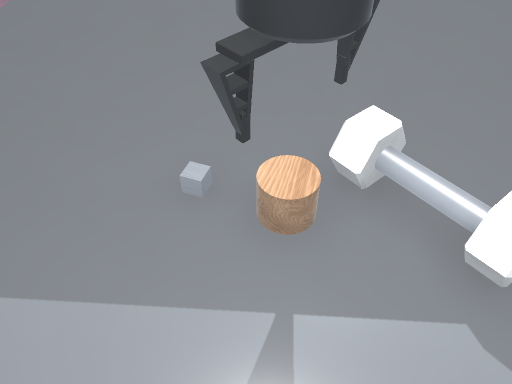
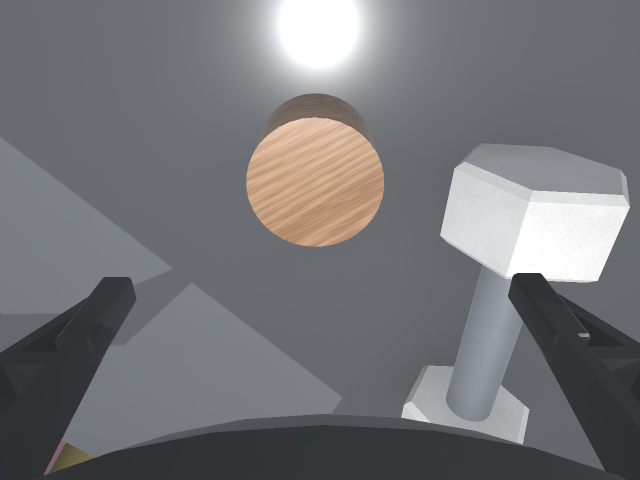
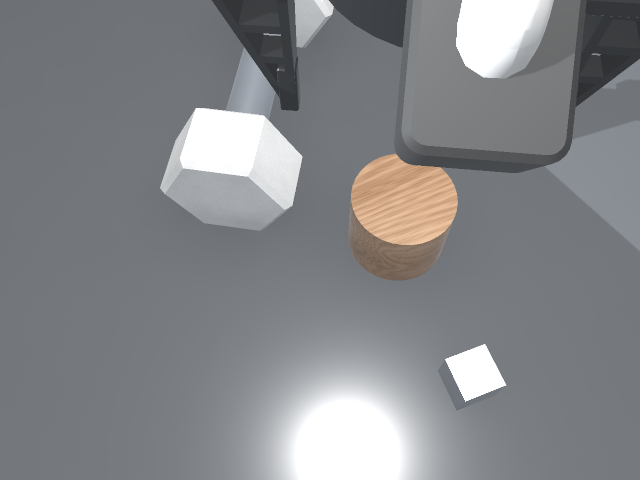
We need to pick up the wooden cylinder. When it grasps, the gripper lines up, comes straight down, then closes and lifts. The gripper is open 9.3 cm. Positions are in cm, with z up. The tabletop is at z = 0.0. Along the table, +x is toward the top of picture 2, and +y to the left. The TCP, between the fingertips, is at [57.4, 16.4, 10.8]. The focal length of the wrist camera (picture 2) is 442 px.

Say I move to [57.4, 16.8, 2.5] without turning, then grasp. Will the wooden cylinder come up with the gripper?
Yes

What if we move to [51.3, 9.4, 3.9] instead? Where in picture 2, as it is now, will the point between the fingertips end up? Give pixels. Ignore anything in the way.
[475, 310]

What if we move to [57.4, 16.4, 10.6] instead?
[321, 281]

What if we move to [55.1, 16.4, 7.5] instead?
[321, 287]

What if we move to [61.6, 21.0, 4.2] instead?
[181, 68]

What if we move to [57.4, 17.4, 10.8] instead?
[278, 287]

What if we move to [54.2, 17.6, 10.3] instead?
[279, 369]

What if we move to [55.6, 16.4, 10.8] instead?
[321, 342]
